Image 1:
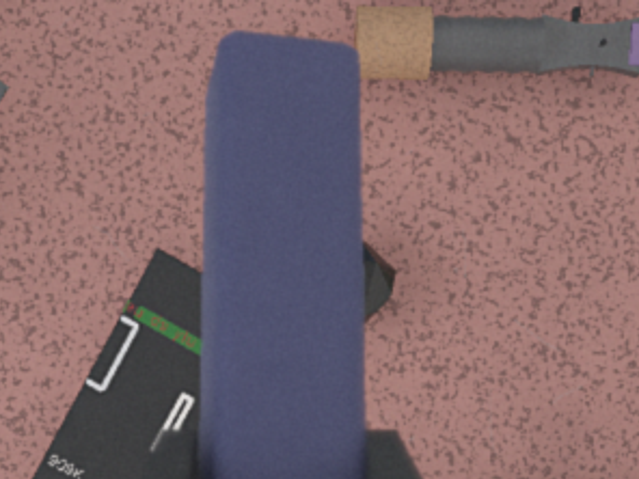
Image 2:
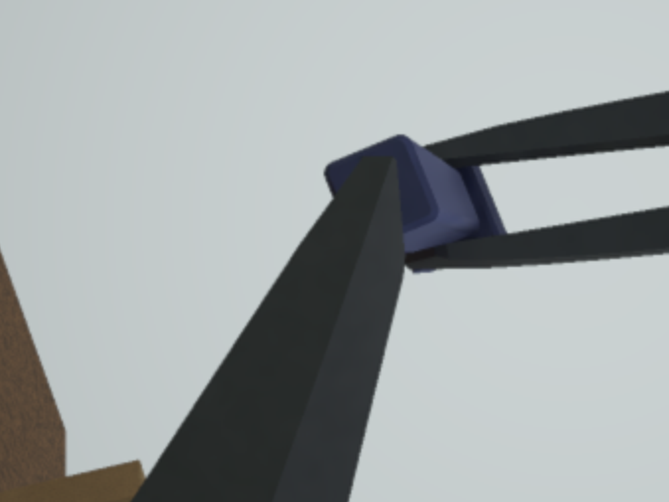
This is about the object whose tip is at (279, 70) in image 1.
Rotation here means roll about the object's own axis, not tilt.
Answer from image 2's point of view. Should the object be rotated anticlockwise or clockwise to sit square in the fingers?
clockwise

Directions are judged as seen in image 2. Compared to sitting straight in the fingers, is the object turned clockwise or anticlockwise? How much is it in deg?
anticlockwise, 11°
